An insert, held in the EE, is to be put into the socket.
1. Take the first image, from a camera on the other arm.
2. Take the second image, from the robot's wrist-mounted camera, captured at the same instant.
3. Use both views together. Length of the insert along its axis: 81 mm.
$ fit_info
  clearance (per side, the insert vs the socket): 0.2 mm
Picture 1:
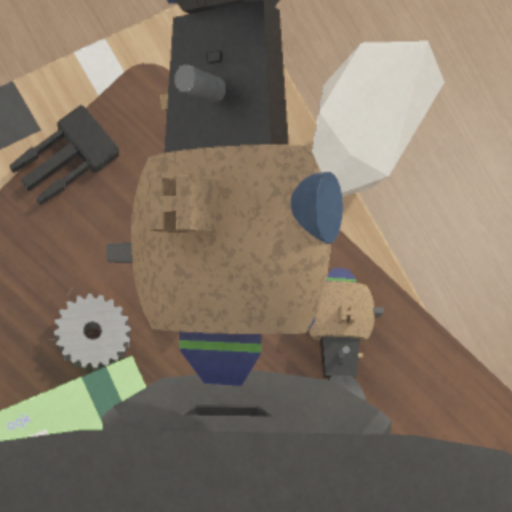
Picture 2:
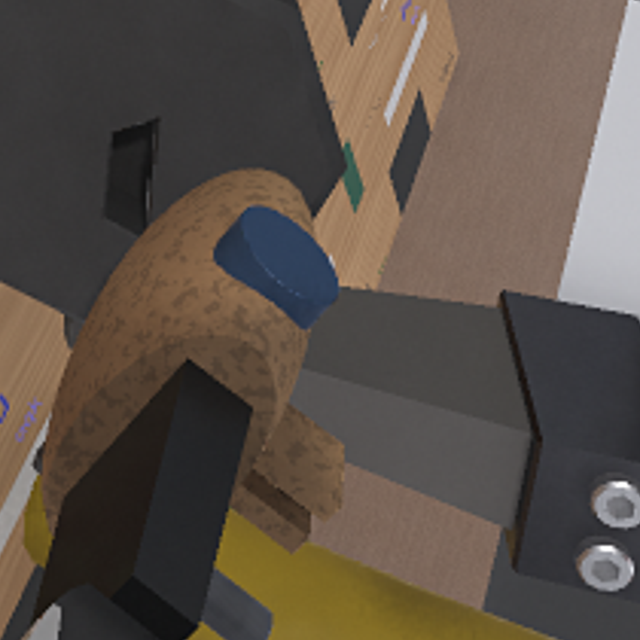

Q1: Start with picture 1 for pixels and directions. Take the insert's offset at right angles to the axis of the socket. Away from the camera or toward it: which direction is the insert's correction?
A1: Away from the camera.
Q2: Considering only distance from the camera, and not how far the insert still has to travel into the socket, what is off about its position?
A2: It is too close to the camera
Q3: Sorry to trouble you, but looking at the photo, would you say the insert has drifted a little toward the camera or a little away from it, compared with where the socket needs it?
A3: toward
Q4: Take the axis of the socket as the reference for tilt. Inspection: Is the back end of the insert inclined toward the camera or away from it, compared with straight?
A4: The back end is inclined 10° away from the camera.
